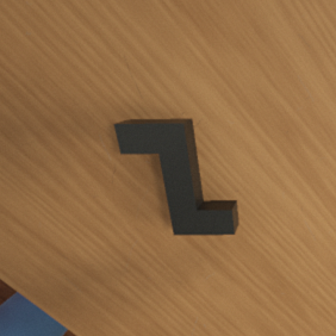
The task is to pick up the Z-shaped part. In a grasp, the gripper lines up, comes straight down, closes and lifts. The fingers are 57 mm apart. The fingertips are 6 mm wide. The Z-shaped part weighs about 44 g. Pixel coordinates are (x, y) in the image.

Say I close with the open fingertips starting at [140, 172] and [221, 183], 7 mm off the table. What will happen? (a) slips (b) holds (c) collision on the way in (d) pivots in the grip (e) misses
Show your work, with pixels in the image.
Way in: clear.
The fingers overlap it by 12 mm from their tips.
Width at the pads: 19 mm
Once gripped, the pads press on it about 10° from head-on.
Weight: about 44 g
Center of mass: [182, 178], 1 mm horizontally from the middle of where it's gripped
The pads can hold that.
Answer: b
